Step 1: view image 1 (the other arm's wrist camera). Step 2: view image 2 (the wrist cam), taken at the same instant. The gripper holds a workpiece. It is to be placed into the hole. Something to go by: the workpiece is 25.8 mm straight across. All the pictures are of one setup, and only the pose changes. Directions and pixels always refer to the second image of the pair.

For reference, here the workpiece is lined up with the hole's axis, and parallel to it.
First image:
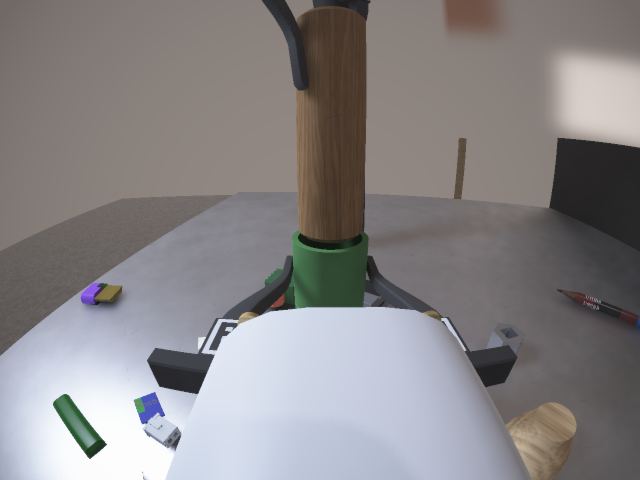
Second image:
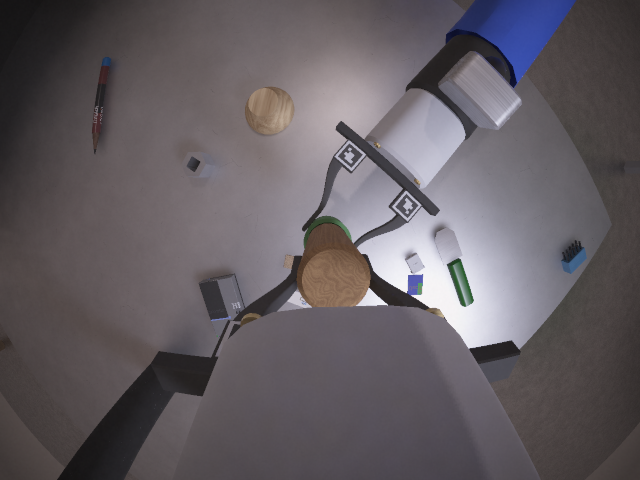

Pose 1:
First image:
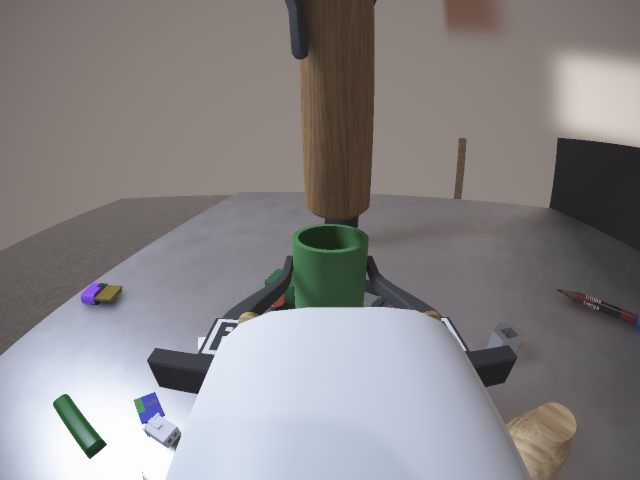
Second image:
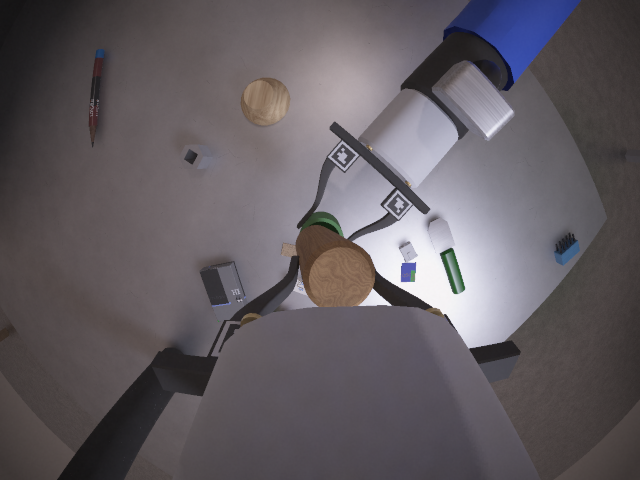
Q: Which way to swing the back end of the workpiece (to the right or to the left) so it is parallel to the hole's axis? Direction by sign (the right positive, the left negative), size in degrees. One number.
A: -7

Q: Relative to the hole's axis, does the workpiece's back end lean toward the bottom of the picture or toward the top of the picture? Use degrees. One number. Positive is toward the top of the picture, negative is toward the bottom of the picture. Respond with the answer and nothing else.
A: 6

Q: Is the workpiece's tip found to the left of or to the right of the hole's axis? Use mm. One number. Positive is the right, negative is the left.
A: -4

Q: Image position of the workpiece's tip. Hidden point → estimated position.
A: [315, 245]

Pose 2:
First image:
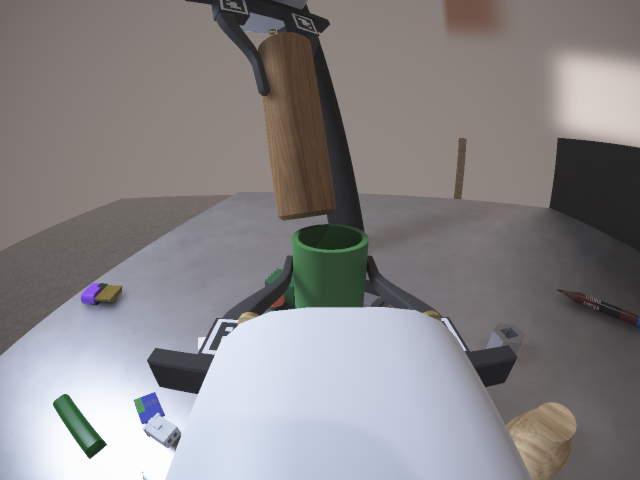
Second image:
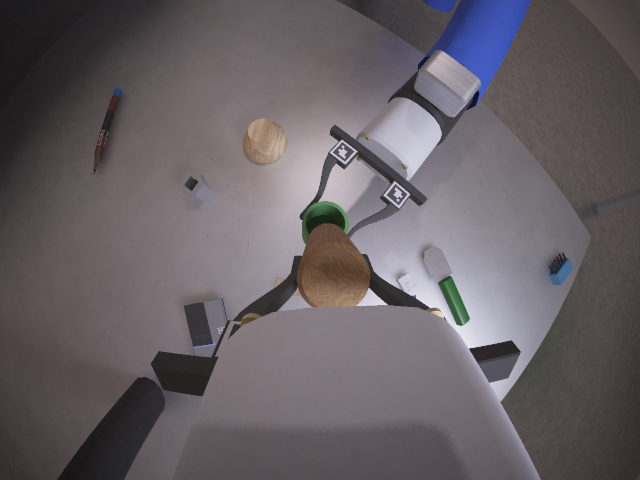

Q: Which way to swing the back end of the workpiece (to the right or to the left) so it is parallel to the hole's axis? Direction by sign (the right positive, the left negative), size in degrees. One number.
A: 4

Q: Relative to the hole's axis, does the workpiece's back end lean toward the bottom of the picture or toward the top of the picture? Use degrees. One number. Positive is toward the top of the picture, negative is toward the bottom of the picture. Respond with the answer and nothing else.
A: -17

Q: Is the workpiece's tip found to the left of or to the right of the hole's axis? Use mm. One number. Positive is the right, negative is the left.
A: 1

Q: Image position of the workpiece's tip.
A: [327, 243]
